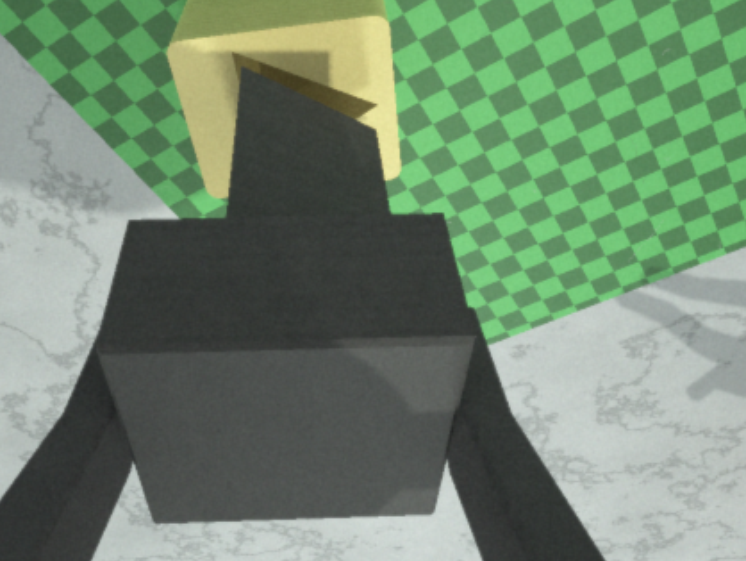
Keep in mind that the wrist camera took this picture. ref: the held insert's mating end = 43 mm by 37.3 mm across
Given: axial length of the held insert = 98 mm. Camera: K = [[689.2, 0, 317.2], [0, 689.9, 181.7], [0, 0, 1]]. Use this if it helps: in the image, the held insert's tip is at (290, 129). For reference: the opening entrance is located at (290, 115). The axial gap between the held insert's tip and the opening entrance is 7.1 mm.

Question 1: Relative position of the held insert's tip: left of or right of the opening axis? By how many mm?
0 mm
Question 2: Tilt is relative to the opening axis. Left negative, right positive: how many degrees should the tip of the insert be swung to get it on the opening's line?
2°
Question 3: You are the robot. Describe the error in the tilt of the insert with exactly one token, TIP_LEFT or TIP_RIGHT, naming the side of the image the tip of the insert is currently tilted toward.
TIP_LEFT
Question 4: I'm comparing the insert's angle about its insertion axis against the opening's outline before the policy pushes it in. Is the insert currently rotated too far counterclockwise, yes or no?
No.
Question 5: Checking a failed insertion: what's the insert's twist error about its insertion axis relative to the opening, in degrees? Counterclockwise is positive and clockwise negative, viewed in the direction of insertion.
-8°
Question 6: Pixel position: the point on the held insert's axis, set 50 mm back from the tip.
(290, 253)
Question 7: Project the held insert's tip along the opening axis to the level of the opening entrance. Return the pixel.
(290, 116)
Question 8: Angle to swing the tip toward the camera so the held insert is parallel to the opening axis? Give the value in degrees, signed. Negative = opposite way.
-3
